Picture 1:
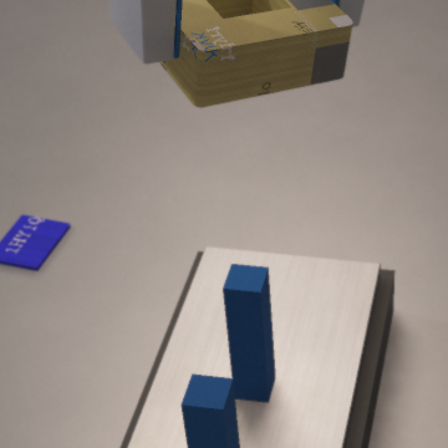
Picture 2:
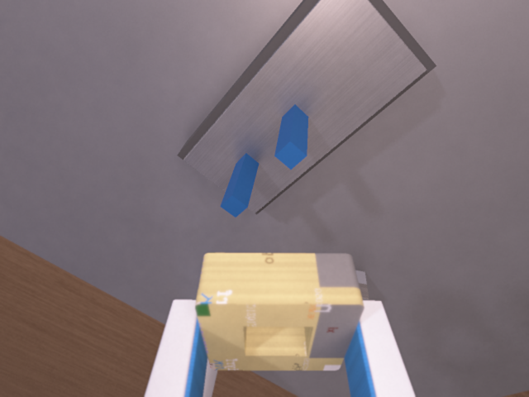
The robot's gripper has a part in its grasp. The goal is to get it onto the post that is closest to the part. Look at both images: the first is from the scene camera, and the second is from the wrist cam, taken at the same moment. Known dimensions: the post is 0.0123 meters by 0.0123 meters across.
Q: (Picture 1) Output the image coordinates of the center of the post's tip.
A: [245, 277]

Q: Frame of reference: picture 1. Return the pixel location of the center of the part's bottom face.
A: [234, 49]

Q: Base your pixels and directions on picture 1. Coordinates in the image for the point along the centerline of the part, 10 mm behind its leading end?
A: [238, 16]

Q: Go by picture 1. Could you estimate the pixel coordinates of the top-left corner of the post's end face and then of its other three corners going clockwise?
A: [231, 263], [268, 267], [260, 292], [222, 288]

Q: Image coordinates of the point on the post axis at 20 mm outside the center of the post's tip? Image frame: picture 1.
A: [241, 229]

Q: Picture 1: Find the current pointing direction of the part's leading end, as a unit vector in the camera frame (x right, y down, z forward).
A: [-0.16, 0.74, 0.66]

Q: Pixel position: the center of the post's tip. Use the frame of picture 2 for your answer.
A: [290, 156]

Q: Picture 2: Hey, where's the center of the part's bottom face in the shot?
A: [275, 293]

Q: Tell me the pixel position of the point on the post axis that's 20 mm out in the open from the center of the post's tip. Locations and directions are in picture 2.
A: [288, 176]

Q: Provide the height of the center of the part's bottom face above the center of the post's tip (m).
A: 0.0852 m

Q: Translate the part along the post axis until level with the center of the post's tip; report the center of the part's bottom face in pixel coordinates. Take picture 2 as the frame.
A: [290, 163]

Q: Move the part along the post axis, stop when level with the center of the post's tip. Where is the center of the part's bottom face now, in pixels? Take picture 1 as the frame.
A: [253, 285]

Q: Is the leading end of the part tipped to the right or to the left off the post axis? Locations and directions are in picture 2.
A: Left

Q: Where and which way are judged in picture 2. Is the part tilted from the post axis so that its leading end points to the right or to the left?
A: Left

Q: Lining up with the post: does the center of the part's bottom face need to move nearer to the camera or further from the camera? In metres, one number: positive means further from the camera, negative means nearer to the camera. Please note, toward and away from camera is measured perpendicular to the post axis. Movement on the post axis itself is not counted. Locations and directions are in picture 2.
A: -0.0047

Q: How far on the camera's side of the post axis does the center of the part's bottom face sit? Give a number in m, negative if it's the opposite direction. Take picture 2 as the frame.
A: -0.0047

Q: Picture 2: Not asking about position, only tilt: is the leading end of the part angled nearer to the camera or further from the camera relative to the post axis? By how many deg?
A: Nearer, 5°
